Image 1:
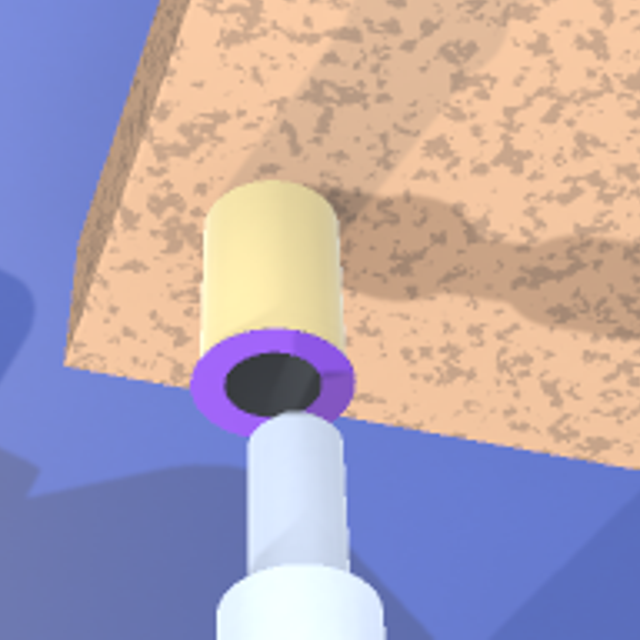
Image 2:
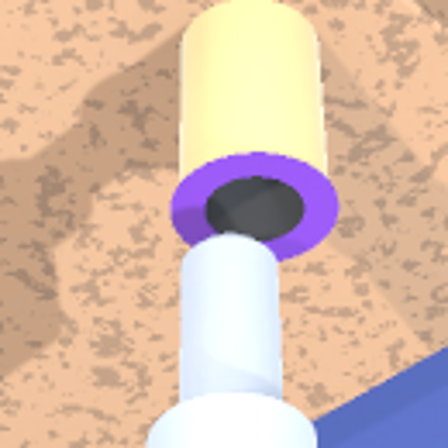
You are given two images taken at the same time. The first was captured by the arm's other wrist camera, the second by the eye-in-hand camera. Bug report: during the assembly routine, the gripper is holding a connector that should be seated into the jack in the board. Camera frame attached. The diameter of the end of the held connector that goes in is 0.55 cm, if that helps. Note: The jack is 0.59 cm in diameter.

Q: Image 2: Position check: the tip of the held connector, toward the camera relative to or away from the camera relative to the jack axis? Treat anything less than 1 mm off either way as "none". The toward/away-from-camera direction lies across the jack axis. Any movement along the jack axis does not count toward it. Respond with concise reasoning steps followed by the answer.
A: Image 2: tip at (229, 254), jack at (254, 209)
Image 1: tip at (295, 432), jack at (273, 384)
Let g be the gap along the axis, d the offset away from image 2's camera, and s the offset to the right in image 2
s ≈ -1.5 mm
In image 2 it looks 2.3 mm out along the axis: 0.8 g + 0.61 d + 0.01 s = 2.3
In image 1 it looks 2.6 mm out along the axis: 0.79 g - 0.32 d - 0.53 s = 2.6
Solving: g = 2.5 mm, d = 0.5 mm
Answer: none
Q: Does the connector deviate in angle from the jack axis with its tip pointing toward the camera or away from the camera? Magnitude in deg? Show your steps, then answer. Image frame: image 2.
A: Tip at (229, 254)
10 mm back along its center line: (231, 425)
If it were straight, that would be at (231, 425)
The difference has a component of 0.0 px away from the camera
At about 11.5 px/mm, that's 0.0 / 11.5 = 0.0 mm
Its rear end leans asin(0.0 / 10) = 0° that way
Answer: 0 degrees
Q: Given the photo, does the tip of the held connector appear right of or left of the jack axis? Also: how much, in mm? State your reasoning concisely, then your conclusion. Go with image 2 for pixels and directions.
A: Tip at (229, 254), jack at (254, 209)
Gap along the axis ≈ 2.5 mm
Pushed straight in, it lands at (228, 216)
Its miss has a component of 26.1 px left
Scale that way ≈ 17.13 px/mm
Offset = 26.1 / 17.13 = 1.5 mm
Answer: Left, 1.5 mm
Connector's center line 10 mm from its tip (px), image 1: (299, 597)
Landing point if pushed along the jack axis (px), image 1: (294, 395)
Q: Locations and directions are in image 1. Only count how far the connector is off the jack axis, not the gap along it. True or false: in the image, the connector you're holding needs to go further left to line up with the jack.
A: True
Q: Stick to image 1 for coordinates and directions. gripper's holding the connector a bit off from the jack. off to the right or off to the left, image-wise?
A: to the right
